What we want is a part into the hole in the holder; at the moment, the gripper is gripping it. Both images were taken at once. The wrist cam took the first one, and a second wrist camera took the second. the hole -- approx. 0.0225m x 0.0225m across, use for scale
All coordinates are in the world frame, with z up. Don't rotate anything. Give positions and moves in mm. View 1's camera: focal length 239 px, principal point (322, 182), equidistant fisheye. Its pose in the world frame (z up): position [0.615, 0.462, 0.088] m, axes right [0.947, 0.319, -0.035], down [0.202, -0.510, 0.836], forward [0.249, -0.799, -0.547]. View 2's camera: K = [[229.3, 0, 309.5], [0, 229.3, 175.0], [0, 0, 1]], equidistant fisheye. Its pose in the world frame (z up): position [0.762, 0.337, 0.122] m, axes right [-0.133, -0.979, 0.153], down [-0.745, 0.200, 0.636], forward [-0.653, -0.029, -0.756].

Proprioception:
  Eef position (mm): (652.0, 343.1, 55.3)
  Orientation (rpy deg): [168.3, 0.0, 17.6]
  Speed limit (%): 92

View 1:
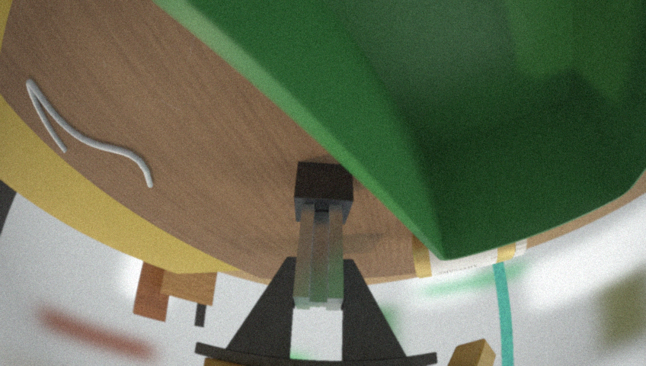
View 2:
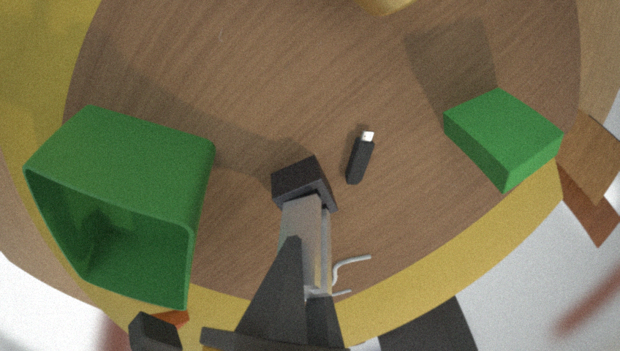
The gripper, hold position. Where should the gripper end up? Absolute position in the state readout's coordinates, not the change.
(652.0, 343.1, 55.3)

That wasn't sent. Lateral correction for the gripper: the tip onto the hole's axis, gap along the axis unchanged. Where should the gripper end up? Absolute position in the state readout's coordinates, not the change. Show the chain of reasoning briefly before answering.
Now at (652.0, 343.1, 55.3)
Move by (0.0, -0.1, 0.0)
x: 652.0 + 0.0 = 652.0
y: 343.1 - 0.1 = 343.0
z: 55.3 + 0.0 = 55.3
=> (652.0, 343.0, 55.3)
